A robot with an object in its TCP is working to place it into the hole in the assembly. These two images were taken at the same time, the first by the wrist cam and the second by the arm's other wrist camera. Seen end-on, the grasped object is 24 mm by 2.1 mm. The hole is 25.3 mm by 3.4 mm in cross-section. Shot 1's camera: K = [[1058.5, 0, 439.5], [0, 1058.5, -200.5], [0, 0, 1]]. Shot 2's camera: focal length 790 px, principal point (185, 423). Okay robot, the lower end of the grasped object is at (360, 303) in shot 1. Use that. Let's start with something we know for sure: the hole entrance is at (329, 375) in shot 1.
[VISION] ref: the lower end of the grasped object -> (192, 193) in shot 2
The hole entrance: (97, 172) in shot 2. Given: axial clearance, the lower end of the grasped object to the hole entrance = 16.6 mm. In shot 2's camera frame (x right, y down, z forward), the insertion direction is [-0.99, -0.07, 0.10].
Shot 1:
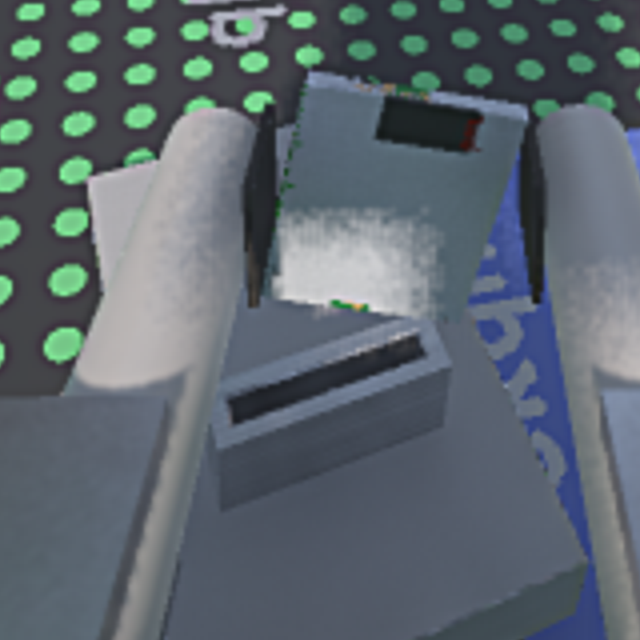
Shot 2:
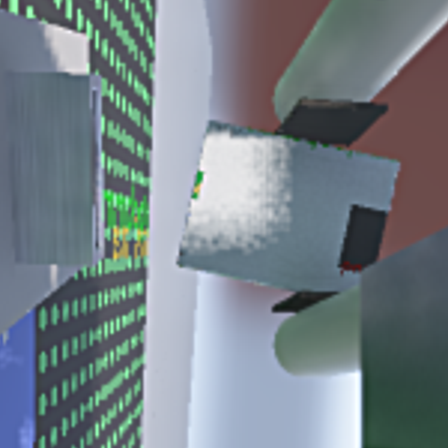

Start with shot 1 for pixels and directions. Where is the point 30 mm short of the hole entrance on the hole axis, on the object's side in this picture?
(336, 214)
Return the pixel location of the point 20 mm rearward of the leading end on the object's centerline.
(395, 178)
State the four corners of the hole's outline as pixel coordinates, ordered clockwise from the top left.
(226, 397), (417, 331), (426, 354), (233, 423)
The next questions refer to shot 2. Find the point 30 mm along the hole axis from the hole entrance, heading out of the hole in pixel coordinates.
(275, 179)
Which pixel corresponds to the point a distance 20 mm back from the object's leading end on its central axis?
(311, 219)
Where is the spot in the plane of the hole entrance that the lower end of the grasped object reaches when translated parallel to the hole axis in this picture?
(93, 189)
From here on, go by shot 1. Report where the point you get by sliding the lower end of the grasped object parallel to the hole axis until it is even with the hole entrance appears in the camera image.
(354, 387)
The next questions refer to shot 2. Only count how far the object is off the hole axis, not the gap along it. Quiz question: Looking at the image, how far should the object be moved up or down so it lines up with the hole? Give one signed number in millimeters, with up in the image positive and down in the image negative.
+2.7 mm
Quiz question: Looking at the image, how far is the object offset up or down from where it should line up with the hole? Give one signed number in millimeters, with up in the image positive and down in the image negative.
-2.7 mm
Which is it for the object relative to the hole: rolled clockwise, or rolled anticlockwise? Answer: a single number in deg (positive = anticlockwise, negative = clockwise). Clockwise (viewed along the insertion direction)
-22.1
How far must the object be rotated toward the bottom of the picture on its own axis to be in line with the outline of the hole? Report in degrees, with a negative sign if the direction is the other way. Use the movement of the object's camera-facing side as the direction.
22.1
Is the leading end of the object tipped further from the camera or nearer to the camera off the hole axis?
Nearer
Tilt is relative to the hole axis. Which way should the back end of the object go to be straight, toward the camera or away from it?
Toward the camera, by 1.7°.
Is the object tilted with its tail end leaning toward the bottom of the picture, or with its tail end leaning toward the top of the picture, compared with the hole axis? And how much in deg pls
9.6° down
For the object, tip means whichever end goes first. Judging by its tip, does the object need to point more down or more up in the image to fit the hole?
down
